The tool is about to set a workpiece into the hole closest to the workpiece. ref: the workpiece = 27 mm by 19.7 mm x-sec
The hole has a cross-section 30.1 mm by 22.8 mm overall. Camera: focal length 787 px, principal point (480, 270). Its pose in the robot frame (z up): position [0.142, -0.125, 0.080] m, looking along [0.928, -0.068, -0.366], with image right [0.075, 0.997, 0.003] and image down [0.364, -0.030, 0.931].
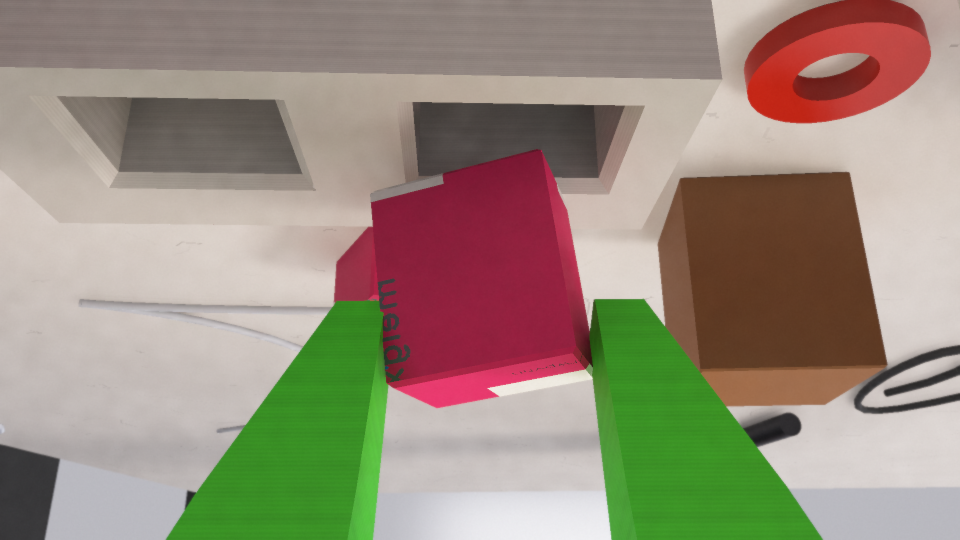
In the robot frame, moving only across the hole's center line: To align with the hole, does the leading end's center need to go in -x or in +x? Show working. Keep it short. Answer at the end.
Move right ≈ 6.6 mm, along [0.06, 1.00, 0.00]
Move away from the camera ≈ -7.8 mm, along [1.00, -0.06, 0.00]
x: 6.6 × 0.06 + -7.8 × 1.0 = -7.4 mm
=> -x
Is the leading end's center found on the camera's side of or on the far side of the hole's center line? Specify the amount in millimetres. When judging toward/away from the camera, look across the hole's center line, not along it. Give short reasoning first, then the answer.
Leading end at (472, 194), hole at (514, 153)
Gap along the axis ≈ 3.0 mm
Pushed straight in, it lands at (472, 178)
Its miss has a component of 24.4 px away from the camera
Scale that way ≈ 3.11 px/mm
Offset = 24.4 / 3.11 = 7.8 mm
=> far side, 7.8 mm
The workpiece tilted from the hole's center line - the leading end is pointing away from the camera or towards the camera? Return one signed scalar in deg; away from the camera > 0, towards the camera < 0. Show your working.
If it were straight, the workpiece would be seen about 63° from end-on
It's seen about 64° from end-on
Its tail end leans 64 - 63 = 1° away from the camera, so its leading end points towards the camera
=> -1
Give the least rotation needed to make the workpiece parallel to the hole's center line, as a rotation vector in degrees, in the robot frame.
[7, -1, 0]
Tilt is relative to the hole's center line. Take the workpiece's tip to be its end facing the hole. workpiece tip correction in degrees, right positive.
7
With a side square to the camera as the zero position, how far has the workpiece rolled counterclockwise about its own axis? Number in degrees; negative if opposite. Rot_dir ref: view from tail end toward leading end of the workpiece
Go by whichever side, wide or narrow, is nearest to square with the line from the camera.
+13
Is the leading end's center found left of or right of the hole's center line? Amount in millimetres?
left, 6.6 mm
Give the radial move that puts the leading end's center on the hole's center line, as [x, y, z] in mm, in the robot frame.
[-7.5, 7.1, 0.0]
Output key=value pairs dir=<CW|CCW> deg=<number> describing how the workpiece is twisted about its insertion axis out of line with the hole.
dir=CCW deg=18
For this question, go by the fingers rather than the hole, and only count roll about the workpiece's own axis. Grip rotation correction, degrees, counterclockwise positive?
-16°
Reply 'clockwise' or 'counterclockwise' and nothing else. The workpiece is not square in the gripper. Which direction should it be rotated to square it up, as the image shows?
clockwise
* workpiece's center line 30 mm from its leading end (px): (497, 376)
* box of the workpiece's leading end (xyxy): [375, 149, 560, 232]
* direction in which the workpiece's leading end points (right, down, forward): [-0.13, -0.93, 0.36]
